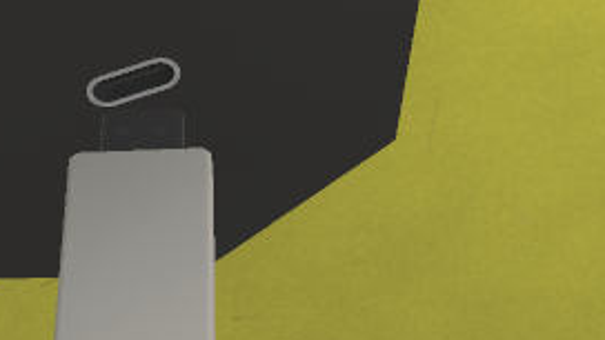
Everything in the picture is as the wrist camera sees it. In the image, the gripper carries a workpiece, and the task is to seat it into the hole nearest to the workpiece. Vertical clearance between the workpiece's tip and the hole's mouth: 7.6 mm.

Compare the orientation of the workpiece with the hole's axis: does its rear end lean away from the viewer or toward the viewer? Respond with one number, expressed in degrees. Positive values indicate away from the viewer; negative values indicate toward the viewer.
1
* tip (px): (143, 116)
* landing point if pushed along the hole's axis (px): (139, 67)

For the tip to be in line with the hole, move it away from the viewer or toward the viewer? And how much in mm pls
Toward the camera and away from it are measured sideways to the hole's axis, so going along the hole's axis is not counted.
2.0 mm away

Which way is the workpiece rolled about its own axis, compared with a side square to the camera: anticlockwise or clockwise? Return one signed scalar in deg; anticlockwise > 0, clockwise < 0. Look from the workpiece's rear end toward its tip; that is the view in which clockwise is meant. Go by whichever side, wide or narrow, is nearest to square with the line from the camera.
6

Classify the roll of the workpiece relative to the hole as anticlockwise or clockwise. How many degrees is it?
16° clockwise

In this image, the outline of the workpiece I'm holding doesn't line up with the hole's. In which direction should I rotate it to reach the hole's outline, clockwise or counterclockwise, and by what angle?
Counterclockwise, 16°.
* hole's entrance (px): (133, 82)
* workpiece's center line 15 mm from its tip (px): (139, 229)
